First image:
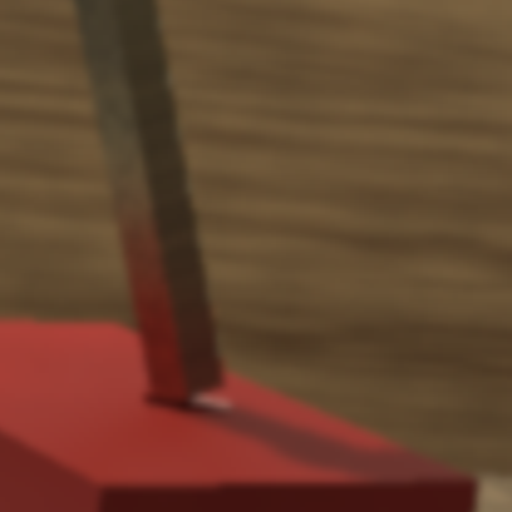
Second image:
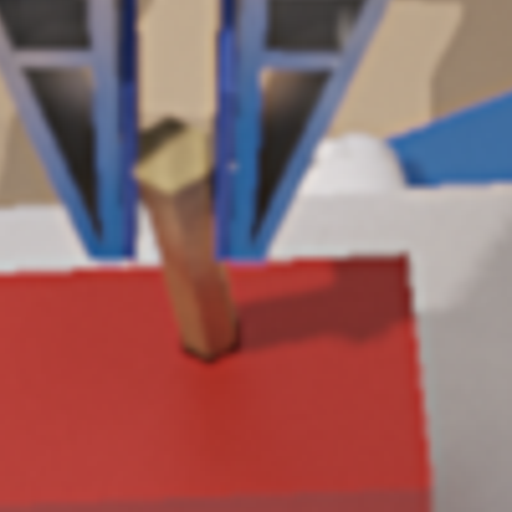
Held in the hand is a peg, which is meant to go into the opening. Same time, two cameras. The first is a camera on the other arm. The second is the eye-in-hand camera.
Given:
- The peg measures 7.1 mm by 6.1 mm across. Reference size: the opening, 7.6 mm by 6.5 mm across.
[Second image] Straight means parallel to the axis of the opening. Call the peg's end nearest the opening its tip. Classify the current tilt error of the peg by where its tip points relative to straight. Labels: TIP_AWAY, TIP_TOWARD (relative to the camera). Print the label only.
TIP_AWAY
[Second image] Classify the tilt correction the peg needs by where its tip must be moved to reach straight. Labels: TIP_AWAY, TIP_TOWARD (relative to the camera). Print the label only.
TIP_TOWARD
